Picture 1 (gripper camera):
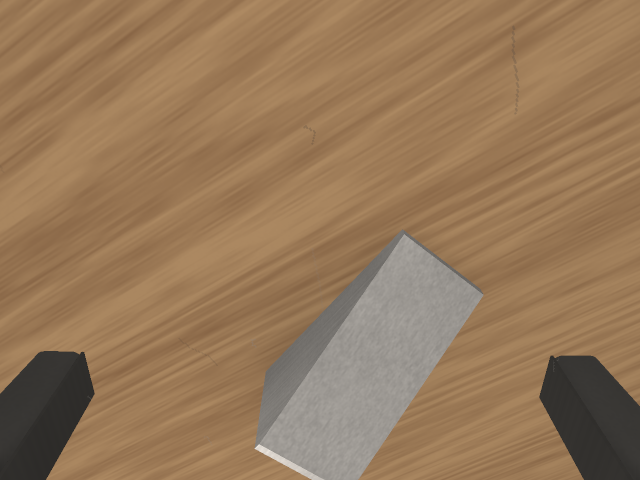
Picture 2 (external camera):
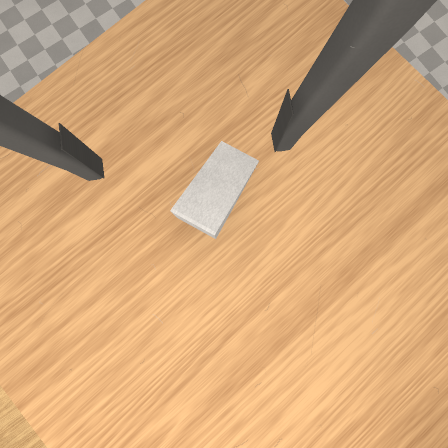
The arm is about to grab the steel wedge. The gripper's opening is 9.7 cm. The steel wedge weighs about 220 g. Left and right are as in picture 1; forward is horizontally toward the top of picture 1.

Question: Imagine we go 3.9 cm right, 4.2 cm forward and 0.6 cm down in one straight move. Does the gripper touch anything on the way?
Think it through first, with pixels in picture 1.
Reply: Path of the gripper's tip: (317, 374) to (524, 175)
Height above the table: 3.4 cm to 2.8 cm
Nothing is in the way.
Answer: No.
